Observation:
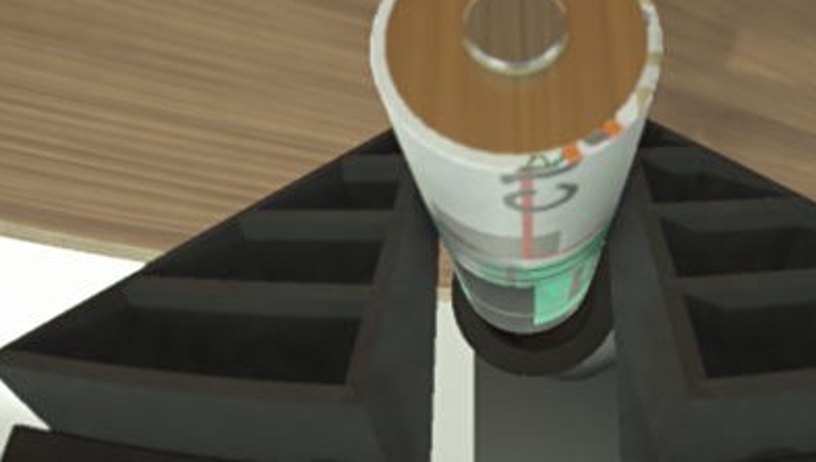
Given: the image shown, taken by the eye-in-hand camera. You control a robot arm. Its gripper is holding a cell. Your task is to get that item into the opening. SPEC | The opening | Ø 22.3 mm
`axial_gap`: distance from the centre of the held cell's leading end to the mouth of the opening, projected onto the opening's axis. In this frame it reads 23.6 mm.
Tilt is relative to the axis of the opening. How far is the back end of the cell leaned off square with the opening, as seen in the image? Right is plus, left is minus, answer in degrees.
10°
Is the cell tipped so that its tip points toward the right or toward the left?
Its tip points toward the left.
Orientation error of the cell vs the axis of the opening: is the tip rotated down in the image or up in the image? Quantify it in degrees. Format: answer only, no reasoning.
down, 3 degrees
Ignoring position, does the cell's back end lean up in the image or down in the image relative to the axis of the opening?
up
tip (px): (525, 269)
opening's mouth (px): (534, 290)
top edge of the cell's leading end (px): (524, 207)
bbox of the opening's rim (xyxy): [479, 234, 591, 346]
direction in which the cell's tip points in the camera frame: [0.10, 0.44, 0.89]
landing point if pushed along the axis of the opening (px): (547, 289)
